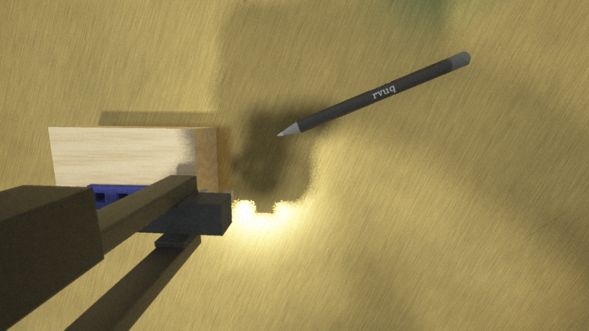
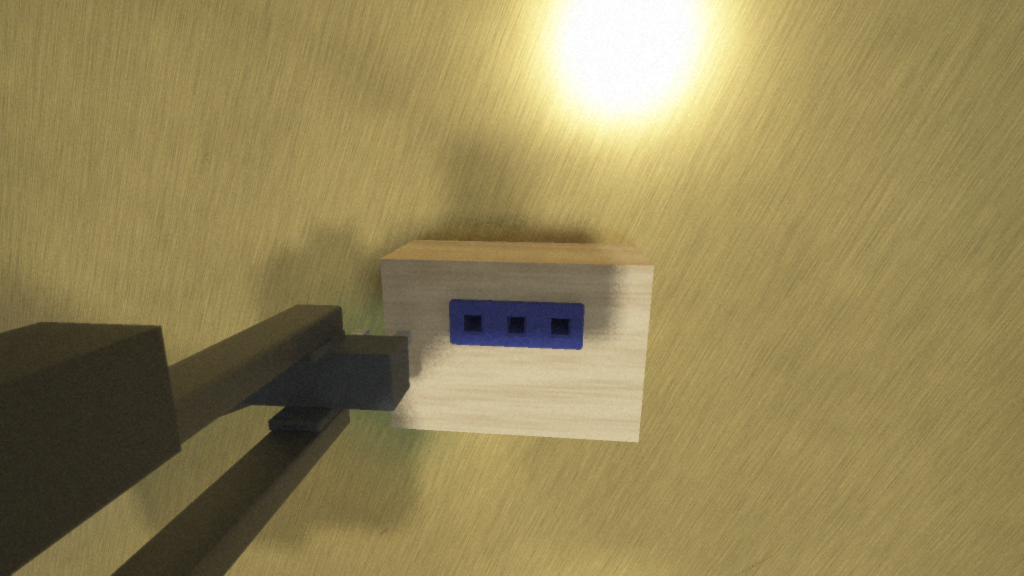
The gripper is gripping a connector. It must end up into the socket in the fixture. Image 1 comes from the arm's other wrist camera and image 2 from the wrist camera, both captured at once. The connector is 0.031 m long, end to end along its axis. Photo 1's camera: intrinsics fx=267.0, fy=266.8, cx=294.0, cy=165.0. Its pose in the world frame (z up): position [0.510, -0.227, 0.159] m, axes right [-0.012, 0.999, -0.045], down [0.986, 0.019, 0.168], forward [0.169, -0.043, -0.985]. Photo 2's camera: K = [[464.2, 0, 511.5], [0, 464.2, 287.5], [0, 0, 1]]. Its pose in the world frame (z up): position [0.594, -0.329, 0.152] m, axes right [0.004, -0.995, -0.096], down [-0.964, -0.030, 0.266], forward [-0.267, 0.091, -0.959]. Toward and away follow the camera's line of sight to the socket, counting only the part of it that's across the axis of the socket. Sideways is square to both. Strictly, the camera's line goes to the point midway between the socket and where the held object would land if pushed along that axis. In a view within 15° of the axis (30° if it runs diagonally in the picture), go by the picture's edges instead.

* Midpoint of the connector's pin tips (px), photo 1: (205, 192)
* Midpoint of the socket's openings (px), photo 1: (122, 198)
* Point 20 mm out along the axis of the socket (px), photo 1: (90, 212)
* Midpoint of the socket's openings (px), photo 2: (515, 325)
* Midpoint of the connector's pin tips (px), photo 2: (363, 335)
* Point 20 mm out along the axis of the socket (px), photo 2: (507, 355)
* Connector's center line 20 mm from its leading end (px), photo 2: (331, 361)
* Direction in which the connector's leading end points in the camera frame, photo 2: [0.07, -0.22, 0.97]
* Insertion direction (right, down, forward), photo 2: [0.10, -0.27, 0.96]
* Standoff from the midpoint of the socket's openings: 1 mm
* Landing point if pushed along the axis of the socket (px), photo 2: (364, 334)
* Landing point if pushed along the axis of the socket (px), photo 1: (206, 192)
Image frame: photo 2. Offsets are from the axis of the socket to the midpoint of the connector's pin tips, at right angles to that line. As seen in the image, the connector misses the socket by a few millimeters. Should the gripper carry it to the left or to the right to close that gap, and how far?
To the right, 43 mm
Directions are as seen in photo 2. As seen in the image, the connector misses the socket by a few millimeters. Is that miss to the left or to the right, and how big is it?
To the left, 43 mm
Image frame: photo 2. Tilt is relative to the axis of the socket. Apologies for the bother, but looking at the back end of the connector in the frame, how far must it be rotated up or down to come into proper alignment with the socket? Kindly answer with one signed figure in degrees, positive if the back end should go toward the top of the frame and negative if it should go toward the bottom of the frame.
-3°
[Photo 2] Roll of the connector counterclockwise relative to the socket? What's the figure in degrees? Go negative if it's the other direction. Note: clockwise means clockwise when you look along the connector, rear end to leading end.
0
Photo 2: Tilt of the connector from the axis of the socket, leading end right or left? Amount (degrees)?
1 deg left
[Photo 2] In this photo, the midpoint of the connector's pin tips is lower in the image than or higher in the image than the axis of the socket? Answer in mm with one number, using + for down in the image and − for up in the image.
4
